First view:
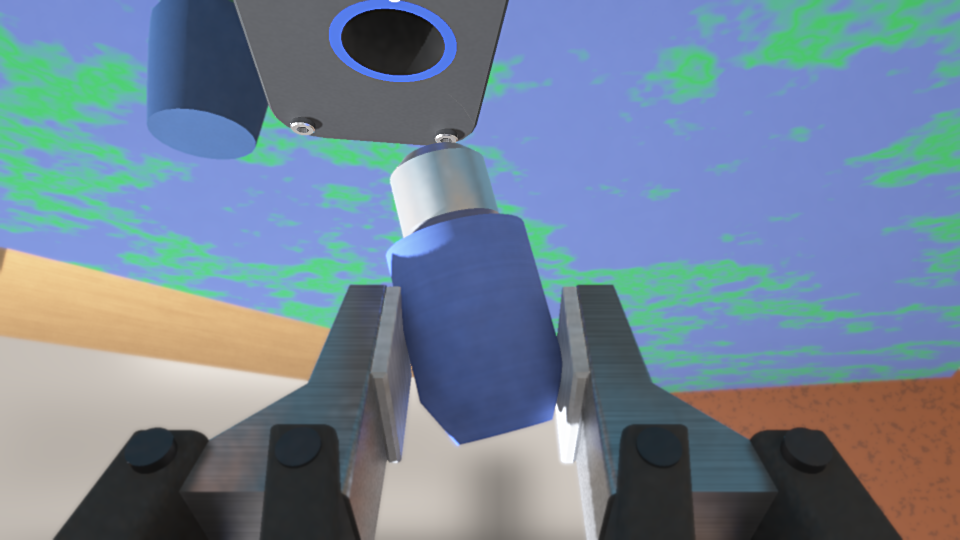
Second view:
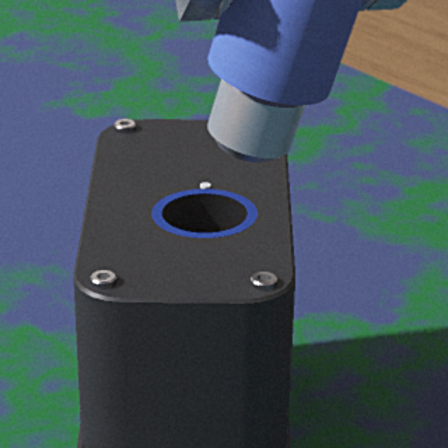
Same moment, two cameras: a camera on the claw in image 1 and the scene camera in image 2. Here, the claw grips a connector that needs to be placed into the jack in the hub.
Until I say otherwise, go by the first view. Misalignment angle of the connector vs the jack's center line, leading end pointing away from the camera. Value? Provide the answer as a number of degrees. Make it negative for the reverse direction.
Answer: -2

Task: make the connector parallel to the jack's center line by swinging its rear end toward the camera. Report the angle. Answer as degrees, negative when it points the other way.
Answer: +2

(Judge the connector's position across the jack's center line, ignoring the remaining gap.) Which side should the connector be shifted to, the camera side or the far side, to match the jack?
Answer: The camera side, 6.0 mm.

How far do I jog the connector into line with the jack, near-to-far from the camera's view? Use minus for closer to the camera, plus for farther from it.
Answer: -6.0 mm

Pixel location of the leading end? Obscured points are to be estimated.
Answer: (434, 158)

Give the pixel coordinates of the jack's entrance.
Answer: (393, 44)

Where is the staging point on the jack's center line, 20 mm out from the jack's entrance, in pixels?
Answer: (387, 162)

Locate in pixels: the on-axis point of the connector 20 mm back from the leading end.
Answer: (465, 279)

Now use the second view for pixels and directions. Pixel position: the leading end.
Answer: (245, 147)

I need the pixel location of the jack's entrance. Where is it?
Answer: (204, 213)

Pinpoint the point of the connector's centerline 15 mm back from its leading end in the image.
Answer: (270, 68)

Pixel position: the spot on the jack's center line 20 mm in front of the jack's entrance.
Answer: (205, 110)

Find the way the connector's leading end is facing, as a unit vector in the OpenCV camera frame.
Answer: [-0.23, 0.77, 0.59]

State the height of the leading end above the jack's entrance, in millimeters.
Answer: 15.8 mm

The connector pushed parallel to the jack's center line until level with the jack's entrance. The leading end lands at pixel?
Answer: (243, 228)

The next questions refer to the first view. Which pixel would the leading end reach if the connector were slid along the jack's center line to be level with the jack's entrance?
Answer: (436, 71)

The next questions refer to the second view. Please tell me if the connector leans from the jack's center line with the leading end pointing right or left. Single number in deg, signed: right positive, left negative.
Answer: -15

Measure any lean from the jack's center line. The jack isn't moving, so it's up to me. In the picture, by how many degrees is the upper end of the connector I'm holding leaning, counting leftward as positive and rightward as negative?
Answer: -15°
